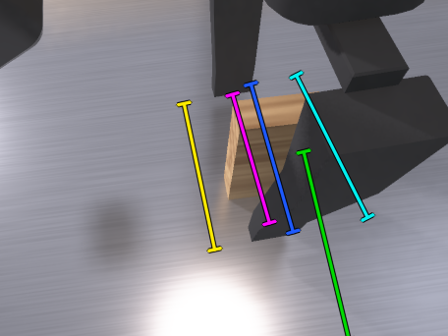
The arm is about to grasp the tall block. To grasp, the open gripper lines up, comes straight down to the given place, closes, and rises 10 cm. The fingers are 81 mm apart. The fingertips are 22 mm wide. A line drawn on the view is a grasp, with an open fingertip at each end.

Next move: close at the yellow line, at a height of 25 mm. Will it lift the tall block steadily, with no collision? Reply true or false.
false
